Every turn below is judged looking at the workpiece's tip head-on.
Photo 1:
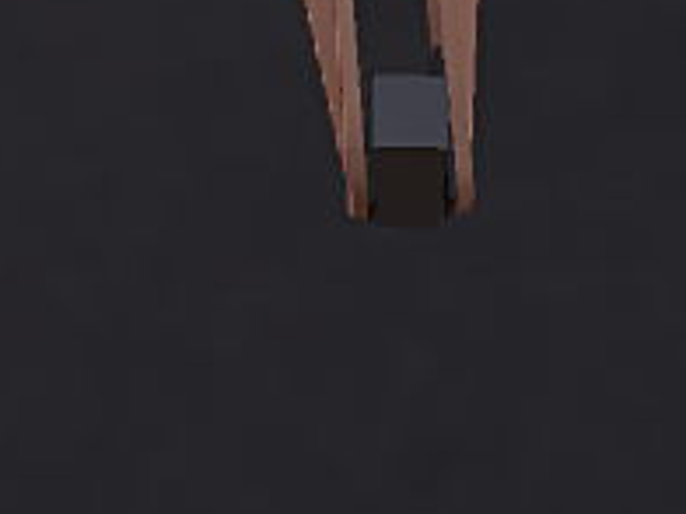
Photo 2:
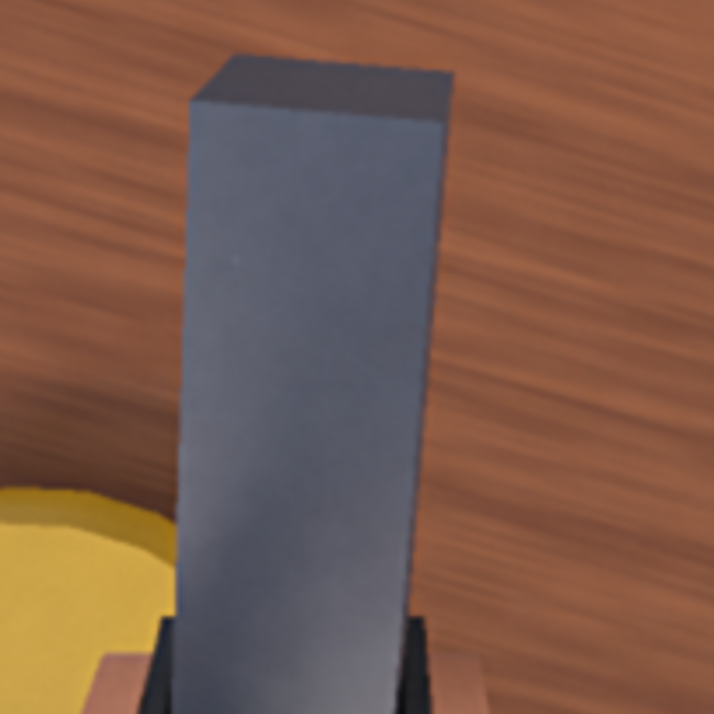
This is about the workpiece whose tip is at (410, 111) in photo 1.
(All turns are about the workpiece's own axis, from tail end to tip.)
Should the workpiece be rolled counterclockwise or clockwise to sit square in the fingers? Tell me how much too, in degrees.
6° counterclockwise
